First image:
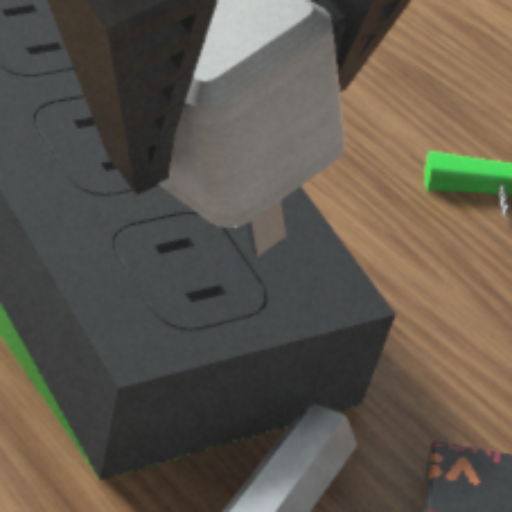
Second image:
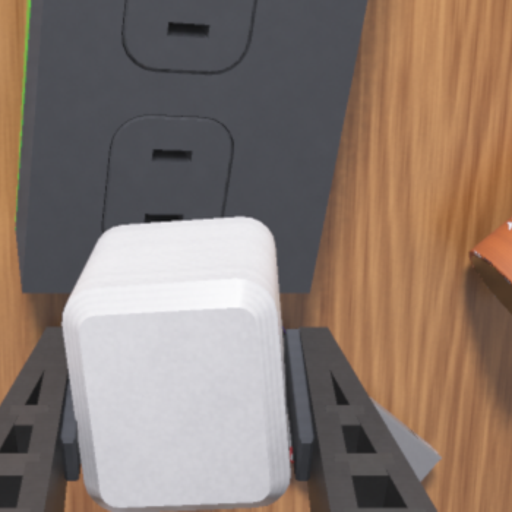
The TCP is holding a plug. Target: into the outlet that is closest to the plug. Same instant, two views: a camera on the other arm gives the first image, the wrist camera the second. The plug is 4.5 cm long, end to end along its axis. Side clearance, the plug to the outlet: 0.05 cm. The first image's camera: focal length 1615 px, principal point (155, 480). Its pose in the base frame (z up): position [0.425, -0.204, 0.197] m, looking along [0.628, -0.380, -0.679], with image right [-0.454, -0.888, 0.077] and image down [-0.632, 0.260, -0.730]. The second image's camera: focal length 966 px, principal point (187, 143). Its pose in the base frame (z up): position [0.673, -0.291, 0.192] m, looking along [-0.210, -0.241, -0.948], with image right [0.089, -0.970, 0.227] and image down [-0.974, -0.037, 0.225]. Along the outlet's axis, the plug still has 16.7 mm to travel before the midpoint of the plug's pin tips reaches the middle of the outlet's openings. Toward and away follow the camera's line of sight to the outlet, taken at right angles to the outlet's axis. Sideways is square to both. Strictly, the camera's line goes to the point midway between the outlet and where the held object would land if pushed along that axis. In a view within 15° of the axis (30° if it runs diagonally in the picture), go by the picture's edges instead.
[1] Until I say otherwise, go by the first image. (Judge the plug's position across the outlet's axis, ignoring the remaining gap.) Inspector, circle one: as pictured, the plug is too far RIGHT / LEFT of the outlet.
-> Right
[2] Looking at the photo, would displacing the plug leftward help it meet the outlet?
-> Yes
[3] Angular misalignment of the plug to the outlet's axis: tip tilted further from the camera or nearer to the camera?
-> Further
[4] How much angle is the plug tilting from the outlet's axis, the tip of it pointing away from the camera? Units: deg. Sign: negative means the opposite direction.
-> 5
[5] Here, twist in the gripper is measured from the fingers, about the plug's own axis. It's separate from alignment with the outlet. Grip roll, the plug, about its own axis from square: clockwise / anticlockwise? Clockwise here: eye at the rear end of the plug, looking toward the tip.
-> Anticlockwise
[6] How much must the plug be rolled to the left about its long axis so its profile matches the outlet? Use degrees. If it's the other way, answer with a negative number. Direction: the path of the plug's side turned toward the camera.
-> 12
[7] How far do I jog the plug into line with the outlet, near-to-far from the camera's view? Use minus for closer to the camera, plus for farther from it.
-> +4.7 mm
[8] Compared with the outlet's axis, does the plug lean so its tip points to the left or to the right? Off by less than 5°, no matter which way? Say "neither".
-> Right
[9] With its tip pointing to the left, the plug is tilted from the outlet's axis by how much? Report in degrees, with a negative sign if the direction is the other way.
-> -18
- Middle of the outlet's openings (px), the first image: (190, 269)
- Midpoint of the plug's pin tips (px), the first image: (244, 227)
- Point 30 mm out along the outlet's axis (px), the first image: (220, 139)
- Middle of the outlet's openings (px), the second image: (167, 188)
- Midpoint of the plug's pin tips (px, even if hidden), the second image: (199, 275)
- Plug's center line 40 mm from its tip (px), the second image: (179, 391)
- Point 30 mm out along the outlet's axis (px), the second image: (205, 272)
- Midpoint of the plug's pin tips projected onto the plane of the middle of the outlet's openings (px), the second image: (179, 229)
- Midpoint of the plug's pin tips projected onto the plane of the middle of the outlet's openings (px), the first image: (226, 296)
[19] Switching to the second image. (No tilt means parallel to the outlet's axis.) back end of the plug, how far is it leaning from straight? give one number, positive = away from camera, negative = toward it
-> -15°
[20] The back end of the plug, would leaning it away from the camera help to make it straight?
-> Yes
